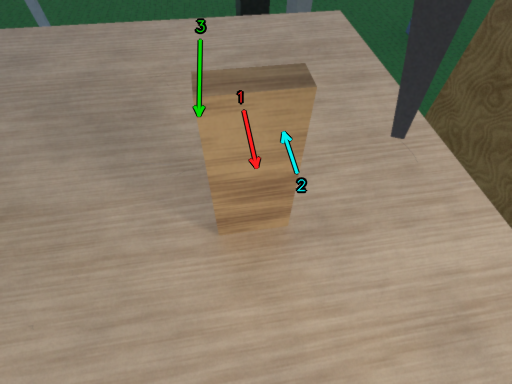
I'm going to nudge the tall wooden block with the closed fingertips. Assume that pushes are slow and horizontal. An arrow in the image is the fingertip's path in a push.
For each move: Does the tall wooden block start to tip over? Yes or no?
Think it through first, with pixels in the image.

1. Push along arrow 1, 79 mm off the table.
Center of mass: [252, 169]
Path: [244, 111] to [256, 166]
The push is 79 mm up, and the edge of the base is 10 mm past the center of mass.
Tipping takes table friction over about 0.1, and most tables have more.
Answer: Yes
